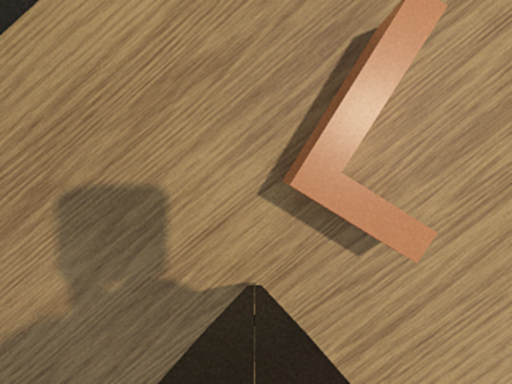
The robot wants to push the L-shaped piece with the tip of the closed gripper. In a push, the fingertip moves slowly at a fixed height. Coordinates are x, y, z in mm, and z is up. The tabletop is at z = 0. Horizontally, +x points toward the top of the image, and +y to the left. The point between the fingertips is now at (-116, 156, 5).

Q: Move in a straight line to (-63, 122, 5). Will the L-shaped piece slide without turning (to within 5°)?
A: Yes
